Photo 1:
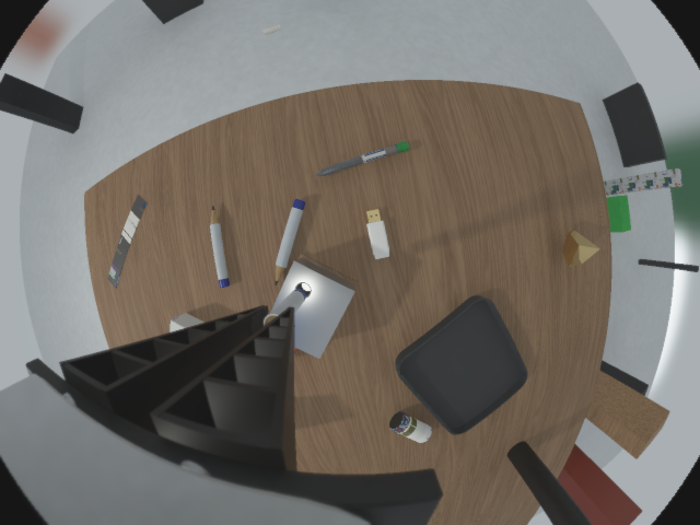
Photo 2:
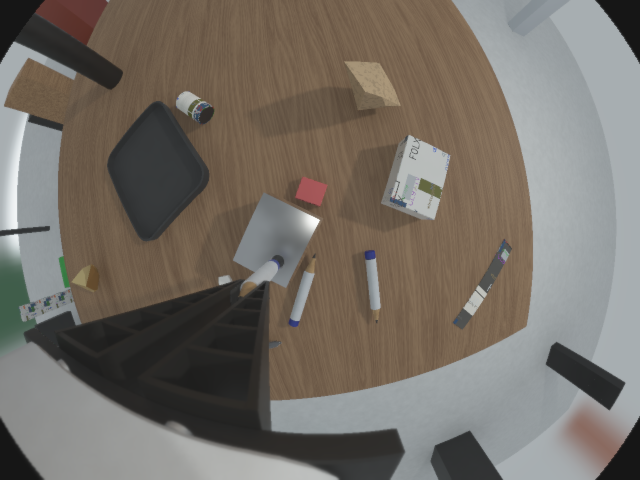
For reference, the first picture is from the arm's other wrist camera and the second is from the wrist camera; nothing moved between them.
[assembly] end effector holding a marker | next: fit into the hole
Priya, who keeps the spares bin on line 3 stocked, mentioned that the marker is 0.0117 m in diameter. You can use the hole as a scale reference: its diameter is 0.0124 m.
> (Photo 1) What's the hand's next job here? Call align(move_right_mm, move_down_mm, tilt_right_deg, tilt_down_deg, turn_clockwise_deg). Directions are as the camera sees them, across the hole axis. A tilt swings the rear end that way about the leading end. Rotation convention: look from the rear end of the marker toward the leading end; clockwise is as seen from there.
align(-0.3, -0.2, 0, 0, 0)
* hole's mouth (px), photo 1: (303,290)
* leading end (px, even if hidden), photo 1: (298,295)
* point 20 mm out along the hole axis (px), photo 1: (298,295)
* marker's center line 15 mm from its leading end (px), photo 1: (294,300)
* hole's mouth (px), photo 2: (277,261)
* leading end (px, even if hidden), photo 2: (273,265)
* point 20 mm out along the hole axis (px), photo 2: (273,266)
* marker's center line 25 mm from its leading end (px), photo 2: (266,272)
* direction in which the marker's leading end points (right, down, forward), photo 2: [-0.01, -0.09, 1.00]
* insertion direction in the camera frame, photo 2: [-0.01, -0.09, 1.00]
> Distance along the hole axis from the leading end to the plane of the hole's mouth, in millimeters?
Can't tell exactly at this size: probably 4 to 26 mm. A closer look would help.
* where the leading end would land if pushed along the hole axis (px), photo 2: (277,261)
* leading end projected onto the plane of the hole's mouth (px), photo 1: (303,290)
